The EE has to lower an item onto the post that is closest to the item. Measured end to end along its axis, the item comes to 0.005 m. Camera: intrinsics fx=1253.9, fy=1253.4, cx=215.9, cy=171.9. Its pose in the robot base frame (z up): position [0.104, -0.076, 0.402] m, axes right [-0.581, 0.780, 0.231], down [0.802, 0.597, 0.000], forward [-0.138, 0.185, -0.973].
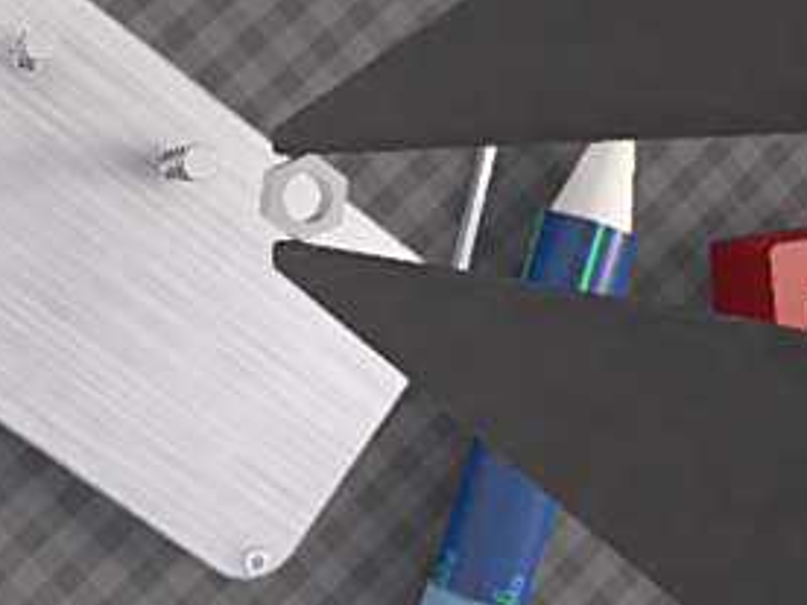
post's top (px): (201, 162)
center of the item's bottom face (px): (296, 196)
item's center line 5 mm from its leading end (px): (308, 197)
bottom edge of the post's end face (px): (201, 181)
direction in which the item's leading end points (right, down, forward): [-0.23, 0.00, 0.97]
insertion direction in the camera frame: [-0.23, 0.00, 0.97]
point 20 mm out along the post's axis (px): (232, 161)
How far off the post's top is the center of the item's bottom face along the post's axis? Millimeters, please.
Unclear when looking along the axis: about 29 to 50 mm. A look from the side would settle it.
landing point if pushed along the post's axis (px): (220, 191)
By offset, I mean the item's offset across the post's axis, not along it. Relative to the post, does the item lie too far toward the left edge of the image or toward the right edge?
It lies too far toward the right edge.
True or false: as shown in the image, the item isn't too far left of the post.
True
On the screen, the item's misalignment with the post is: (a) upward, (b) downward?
(b) downward
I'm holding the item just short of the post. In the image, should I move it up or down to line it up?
up
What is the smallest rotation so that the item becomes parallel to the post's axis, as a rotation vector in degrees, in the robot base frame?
[0, 0, 0]
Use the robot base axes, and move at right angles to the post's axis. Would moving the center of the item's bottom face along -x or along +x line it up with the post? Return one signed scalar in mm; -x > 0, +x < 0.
1.8
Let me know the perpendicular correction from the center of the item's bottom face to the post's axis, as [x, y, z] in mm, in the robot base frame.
[-1.8, -5.3, 0.0]
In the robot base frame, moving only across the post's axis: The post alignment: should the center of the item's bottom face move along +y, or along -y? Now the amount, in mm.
5.3 mm -y
